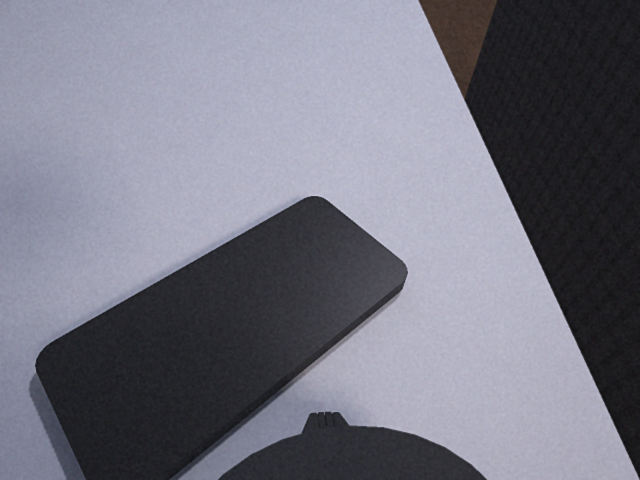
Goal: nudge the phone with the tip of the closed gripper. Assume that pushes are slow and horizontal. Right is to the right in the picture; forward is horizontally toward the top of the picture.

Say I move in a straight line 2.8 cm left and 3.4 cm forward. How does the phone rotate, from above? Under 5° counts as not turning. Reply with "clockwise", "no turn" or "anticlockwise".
no turn

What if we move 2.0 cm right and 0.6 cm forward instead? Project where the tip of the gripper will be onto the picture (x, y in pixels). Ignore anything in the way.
(377, 410)

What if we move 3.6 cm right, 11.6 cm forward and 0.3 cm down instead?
(386, 211)

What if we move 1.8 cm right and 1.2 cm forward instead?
(371, 395)
